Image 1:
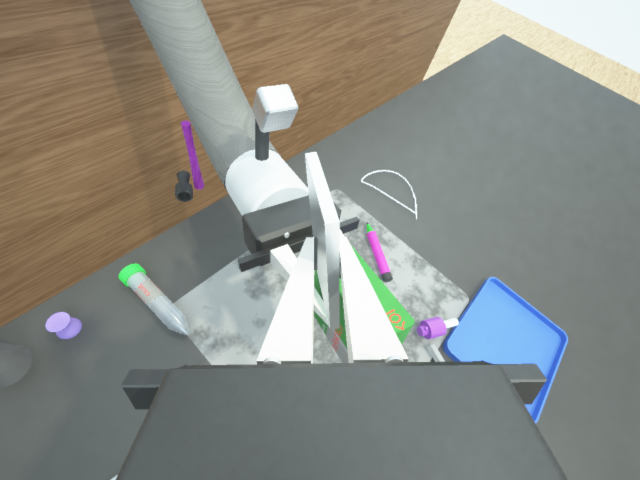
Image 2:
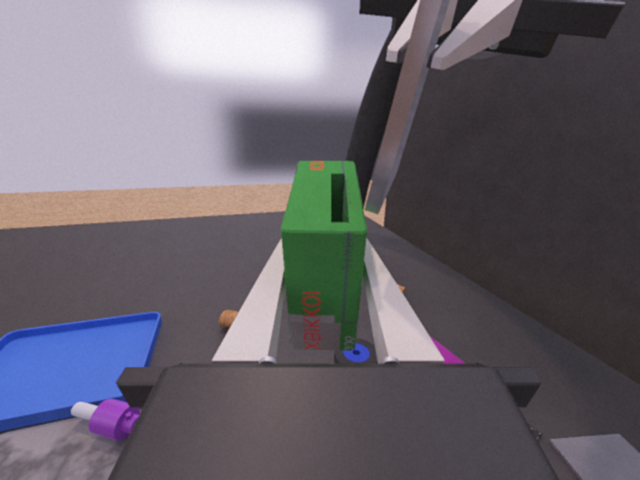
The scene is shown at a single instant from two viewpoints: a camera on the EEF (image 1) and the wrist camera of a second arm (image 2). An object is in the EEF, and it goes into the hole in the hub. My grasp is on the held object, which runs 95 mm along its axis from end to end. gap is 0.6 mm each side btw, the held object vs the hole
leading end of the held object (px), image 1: (326, 294)
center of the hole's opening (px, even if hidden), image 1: (349, 283)
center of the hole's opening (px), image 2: (338, 194)
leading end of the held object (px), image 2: (382, 189)
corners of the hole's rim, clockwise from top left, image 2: (331, 173), (344, 173), (349, 222), (331, 222)
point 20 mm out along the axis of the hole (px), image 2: (340, 151)
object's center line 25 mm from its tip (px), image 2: (398, 136)
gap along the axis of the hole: 1.5 mm
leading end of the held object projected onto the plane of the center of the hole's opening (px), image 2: (382, 192)
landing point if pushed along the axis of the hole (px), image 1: (326, 296)

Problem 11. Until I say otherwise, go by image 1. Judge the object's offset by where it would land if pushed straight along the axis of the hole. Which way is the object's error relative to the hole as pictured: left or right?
Left

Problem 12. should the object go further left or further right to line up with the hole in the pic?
further right

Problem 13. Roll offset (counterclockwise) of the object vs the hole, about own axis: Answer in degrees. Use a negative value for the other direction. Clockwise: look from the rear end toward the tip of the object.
-19

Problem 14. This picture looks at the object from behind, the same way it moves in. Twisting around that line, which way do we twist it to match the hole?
Counterclockwise.

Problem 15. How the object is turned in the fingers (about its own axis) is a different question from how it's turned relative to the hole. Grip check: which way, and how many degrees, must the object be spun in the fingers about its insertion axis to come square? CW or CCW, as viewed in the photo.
CW 10°

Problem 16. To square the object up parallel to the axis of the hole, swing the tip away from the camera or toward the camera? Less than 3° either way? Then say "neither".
toward

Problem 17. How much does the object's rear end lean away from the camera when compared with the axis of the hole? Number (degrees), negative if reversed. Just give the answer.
-5

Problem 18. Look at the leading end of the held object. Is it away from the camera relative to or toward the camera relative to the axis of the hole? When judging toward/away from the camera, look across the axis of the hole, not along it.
toward

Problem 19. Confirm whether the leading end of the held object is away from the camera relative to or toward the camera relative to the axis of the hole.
toward

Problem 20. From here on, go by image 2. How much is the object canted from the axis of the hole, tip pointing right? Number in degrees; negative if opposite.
-8

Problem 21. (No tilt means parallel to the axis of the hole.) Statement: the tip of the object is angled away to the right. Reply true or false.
false
